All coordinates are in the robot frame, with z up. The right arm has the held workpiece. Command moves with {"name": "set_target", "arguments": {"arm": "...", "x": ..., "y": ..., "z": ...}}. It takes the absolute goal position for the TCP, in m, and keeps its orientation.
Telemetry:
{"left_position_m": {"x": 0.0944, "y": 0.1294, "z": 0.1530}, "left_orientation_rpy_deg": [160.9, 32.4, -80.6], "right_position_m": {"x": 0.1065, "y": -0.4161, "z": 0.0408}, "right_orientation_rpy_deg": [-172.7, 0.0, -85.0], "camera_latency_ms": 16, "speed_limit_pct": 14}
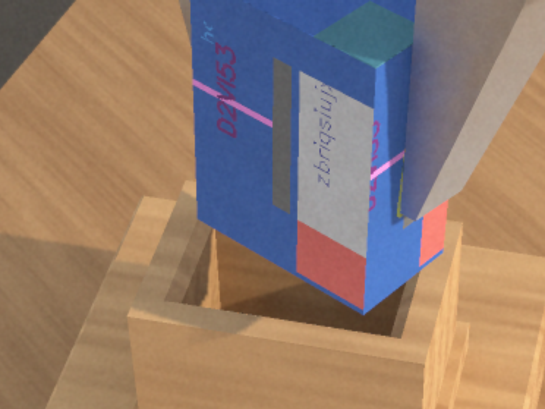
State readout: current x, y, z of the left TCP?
{"x": 0.0944, "y": 0.1294, "z": 0.1530}

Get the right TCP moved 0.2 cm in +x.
{"name": "set_target", "arguments": {"arm": "right", "x": 0.1085, "y": -0.4161, "z": 0.0408}}

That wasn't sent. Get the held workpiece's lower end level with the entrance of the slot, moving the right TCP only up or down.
{"name": "set_target", "arguments": {"arm": "right", "x": 0.1065, "y": -0.4161, "z": 0.0295}}
